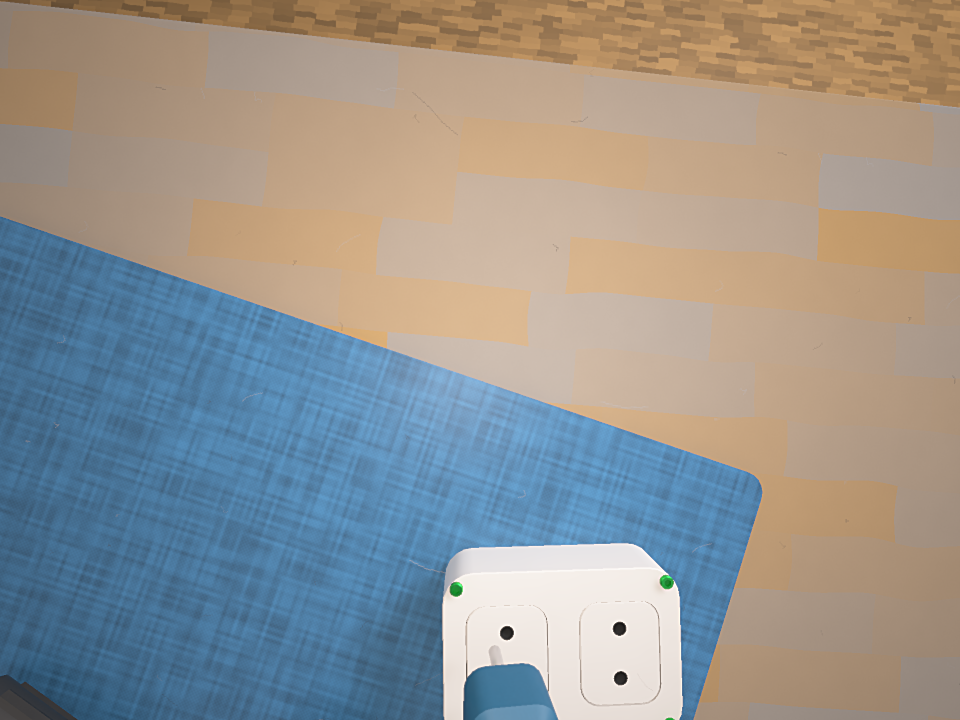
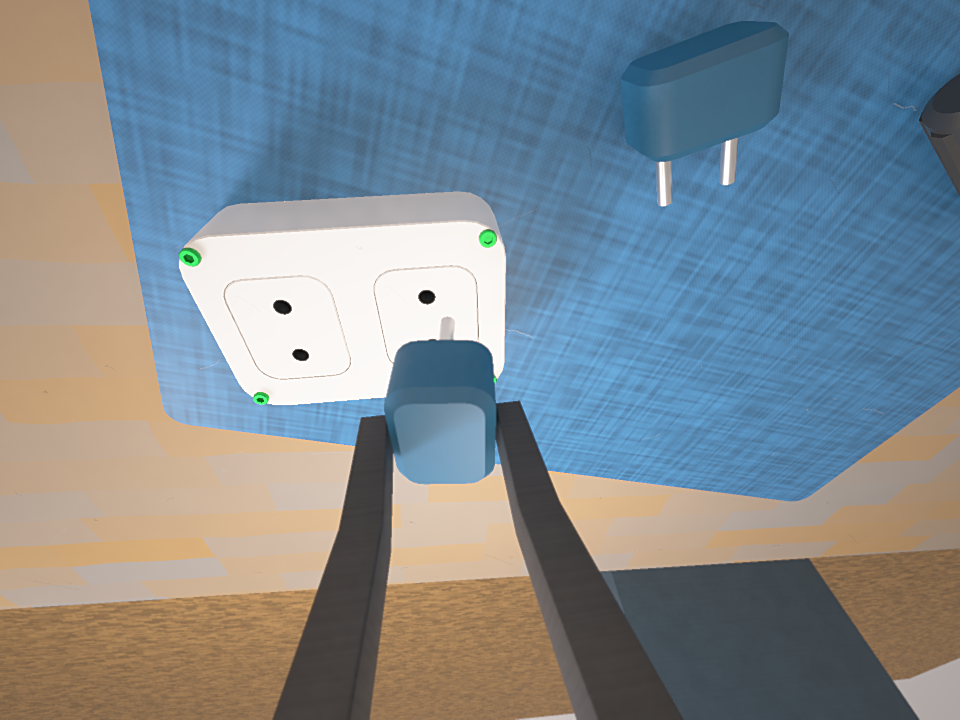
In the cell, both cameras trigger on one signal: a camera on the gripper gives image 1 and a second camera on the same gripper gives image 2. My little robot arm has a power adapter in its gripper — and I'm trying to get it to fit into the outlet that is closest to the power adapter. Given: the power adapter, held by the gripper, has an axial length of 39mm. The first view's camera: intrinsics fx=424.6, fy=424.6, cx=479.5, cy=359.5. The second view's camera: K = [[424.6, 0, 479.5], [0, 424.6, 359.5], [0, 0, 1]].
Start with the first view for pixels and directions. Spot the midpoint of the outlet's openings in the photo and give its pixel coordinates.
(507, 658)
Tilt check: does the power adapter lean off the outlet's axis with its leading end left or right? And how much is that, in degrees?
Left, 4.6°
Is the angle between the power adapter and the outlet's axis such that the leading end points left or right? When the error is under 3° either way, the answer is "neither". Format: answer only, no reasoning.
Left
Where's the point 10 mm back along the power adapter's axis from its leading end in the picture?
(498, 698)
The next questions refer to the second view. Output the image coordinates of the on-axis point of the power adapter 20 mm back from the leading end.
(446, 392)
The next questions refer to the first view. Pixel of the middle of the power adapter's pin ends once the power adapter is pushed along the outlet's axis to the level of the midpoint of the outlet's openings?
(492, 655)
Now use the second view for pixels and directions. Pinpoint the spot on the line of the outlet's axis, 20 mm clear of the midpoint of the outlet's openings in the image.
(430, 361)
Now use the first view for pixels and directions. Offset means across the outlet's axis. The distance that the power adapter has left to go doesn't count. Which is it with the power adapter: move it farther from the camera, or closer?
Move it farther from the camera, 2.0 mm.
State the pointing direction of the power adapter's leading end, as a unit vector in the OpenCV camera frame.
[-0.12, 0.03, 0.99]
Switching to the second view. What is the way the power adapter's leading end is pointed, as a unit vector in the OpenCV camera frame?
[-0.01, -0.64, 0.77]
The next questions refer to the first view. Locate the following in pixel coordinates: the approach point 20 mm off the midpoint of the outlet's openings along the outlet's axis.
(513, 697)
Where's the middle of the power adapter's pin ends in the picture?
(494, 677)
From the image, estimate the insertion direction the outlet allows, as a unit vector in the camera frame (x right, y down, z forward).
[-0.04, 0.03, 1.00]
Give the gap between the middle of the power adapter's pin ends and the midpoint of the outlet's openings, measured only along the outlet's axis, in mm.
12.1 mm
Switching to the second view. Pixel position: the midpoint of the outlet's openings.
(429, 322)
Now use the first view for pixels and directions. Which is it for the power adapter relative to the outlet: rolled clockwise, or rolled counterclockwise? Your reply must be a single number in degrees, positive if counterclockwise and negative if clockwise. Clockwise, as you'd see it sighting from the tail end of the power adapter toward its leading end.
-1.0
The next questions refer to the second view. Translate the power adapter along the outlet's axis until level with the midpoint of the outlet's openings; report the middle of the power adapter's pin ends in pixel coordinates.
(448, 324)
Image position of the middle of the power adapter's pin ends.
(449, 346)
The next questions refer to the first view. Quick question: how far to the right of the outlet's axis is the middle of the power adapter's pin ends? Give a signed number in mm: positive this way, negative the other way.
-5.7
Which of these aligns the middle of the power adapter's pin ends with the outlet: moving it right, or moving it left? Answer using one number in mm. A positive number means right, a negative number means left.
5.7
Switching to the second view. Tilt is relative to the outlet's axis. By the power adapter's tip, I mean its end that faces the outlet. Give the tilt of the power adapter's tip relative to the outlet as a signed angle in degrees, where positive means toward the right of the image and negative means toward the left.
+4.7°
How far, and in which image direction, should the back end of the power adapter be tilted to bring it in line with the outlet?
4.7° to the right
